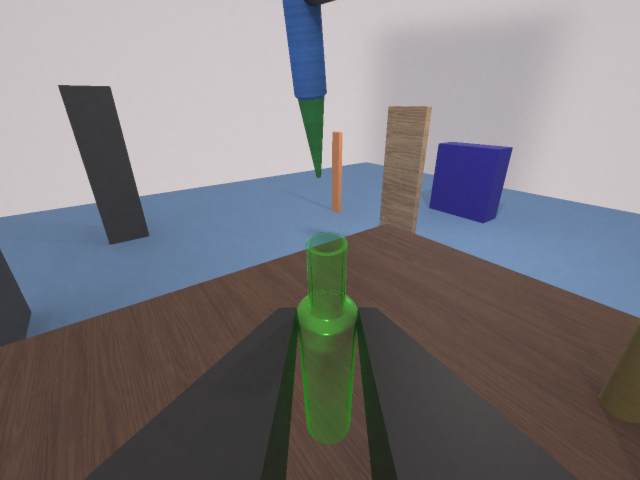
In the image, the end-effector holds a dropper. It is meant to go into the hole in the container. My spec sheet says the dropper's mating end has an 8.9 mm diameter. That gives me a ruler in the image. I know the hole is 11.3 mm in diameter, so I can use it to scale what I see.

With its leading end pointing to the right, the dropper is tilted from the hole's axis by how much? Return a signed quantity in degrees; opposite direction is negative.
4

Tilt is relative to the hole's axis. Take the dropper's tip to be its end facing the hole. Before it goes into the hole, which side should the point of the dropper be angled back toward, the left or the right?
It should be angled back toward the left.

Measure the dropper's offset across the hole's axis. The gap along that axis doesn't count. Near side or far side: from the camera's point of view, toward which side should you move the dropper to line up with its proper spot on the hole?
Near side
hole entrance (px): (326, 242)
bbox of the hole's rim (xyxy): [309, 233, 343, 252]
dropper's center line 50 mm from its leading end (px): (302, 14)
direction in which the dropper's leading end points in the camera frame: [0.09, 0.82, 0.57]
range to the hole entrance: 9.9 cm
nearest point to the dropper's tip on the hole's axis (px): (326, 210)
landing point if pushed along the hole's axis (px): (319, 205)
